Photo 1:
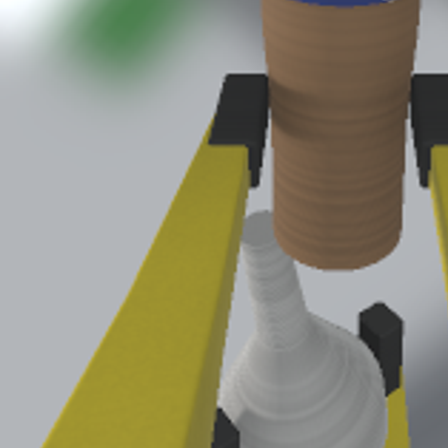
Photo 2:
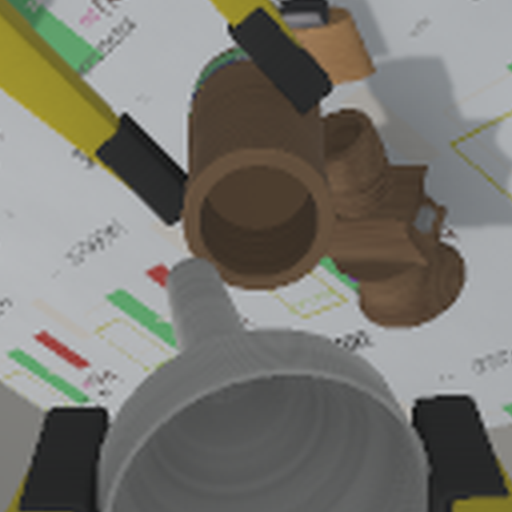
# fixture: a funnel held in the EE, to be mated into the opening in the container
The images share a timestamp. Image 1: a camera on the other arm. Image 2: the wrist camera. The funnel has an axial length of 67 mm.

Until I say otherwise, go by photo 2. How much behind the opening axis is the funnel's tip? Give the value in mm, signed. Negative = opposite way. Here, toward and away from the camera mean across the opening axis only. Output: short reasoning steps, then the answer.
Photo 2: tip at (192, 283), opening at (258, 222)
Photo 1: tip at (260, 228), opening at (337, 226)
Let g be the gap along the axis, d the offset away from photo 2's camera, and s the offset to the right in photo 2
s ≈ -11.4 mm
In photo 2 it looks 10.4 mm out along the axis: 0.38 g + 0.92 d + 0.07 s = 10.4
In photo 1 it looks 0.5 mm out along the axis: 0.78 g - 0.45 d - 0.44 s = 0.5
Solving: g = 1.0 mm, d = 11.8 mm
Final answer: 11.8
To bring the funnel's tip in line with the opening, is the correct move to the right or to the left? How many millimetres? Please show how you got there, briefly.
Tip at (192, 283), opening at (258, 222)
Gap along the axis ≈ 1.1 mm
Pushed straight in, it lands at (192, 280)
Its miss has a component of 63.7 px to the left
Scale that way ≈ 5.61 px/mm
Offset = 63.7 / 5.61 = 11.4 mm
Final answer: Right, 11.4 mm
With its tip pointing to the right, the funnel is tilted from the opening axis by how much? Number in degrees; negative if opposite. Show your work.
Tip at (192, 283)
50 mm back along its center line: (245, 441)
If it were straight, that would be at (176, 443)
The difference has a component of 69.1 px to the right
At about 7.32 px/mm, that's 69.1 / 7.32 = 9.4 mm
Its rear end leans asin(9.4 / 50) = 11° that way, so its tip points to the left
Final answer: -11
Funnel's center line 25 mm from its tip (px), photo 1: (279, 308)
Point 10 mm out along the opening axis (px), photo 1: (337, 264)
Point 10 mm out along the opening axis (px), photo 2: (259, 245)
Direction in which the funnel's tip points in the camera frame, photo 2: [-0.21, -0.36, 0.91]
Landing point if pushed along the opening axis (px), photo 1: (260, 223)
